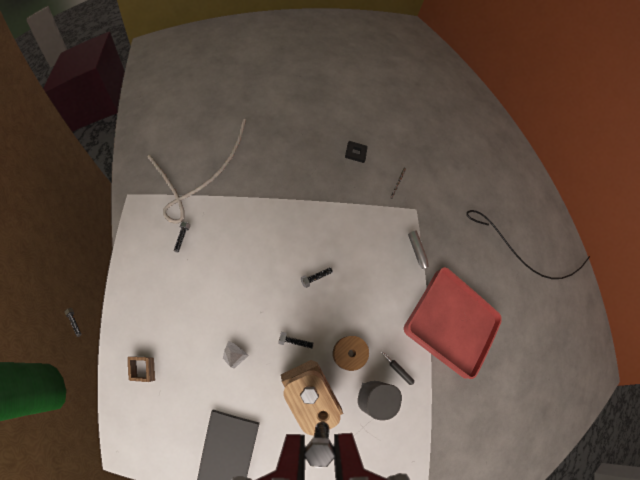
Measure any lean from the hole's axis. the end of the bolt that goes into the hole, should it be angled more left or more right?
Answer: left

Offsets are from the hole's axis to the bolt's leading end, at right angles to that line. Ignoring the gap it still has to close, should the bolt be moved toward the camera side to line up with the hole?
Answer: No

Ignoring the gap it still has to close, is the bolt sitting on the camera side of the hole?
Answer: Yes
